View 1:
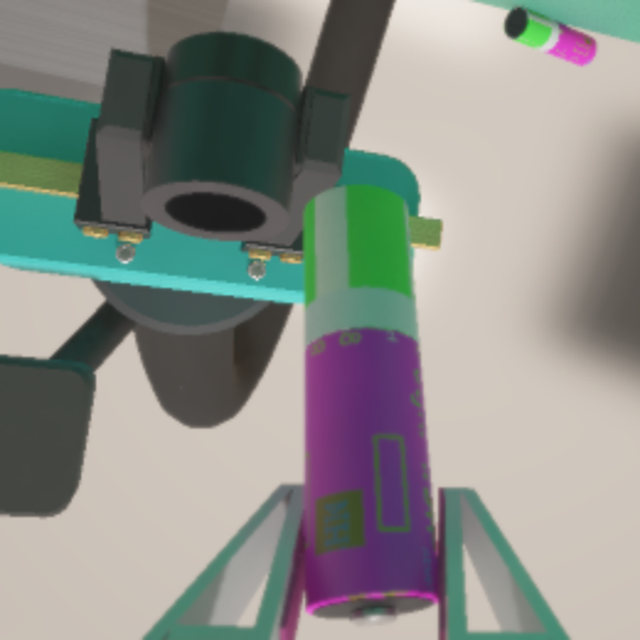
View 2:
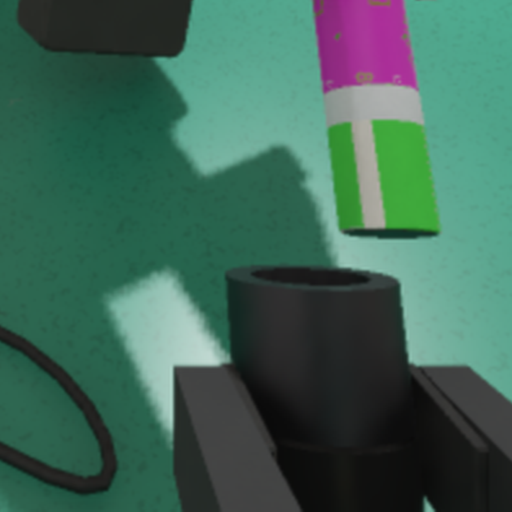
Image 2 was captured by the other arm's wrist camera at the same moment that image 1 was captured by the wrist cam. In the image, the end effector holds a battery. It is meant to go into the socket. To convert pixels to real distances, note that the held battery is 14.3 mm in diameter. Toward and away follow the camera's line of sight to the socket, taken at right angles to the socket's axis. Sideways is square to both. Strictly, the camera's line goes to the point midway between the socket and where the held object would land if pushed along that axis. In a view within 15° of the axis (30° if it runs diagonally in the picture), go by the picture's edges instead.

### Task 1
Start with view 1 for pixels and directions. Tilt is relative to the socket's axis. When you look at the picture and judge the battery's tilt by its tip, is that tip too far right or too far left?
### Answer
The tip is too far left.
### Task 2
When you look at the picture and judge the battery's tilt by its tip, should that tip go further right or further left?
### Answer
The tip should go further right.
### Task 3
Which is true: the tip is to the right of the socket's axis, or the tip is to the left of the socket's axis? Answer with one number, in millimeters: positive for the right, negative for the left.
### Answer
19.6
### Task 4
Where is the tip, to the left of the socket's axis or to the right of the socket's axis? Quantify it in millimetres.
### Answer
19.6 mm right
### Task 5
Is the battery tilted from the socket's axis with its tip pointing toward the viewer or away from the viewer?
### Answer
Away
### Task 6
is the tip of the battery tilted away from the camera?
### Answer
yes
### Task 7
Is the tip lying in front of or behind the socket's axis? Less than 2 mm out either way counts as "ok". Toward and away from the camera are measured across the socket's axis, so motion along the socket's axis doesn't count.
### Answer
In front
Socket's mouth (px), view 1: [216, 213]
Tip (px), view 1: [356, 212]
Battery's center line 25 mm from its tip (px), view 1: [363, 384]
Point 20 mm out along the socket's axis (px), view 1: [198, 344]
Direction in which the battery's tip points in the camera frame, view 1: [-0.09, -0.84, 0.54]
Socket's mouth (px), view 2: [309, 276]
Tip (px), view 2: [389, 234]
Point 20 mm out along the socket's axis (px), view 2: [295, 118]
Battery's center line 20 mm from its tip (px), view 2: [371, 100]
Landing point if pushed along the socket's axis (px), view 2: [392, 259]
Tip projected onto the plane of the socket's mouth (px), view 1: [357, 189]
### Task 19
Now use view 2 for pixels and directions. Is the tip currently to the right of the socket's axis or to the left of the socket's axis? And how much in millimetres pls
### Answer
11.0 mm right
